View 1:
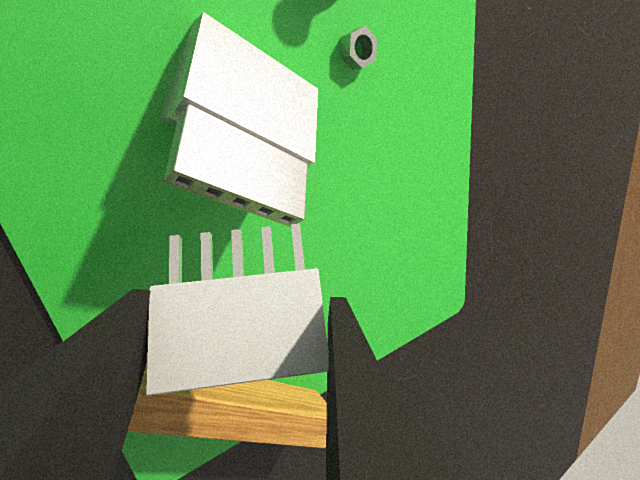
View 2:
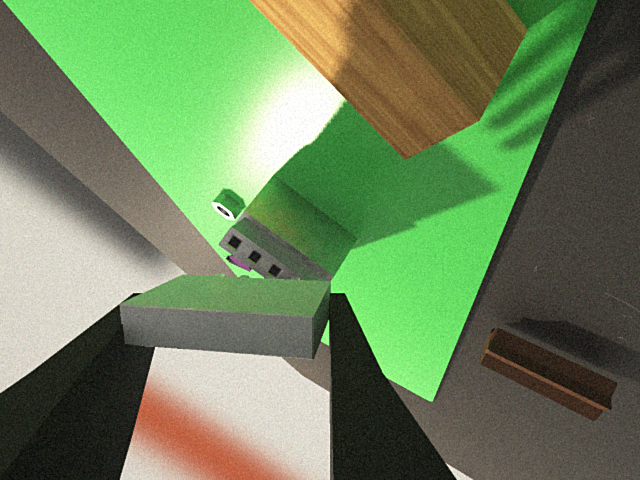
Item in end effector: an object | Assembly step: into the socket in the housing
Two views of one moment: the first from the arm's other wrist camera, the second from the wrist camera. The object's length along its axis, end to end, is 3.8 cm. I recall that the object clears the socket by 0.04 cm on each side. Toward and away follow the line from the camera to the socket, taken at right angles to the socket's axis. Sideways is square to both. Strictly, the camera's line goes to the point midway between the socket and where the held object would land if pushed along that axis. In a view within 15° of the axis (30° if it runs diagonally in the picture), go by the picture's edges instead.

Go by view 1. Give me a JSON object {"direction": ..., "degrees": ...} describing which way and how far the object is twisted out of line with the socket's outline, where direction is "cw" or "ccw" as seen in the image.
{"direction": "ccw", "degrees": 37.4}

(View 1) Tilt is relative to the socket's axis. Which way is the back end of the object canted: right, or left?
It's canted right.

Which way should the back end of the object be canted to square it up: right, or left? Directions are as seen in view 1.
It should be canted left.

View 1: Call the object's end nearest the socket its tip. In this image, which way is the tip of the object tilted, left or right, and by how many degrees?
Left, 9.3 degrees
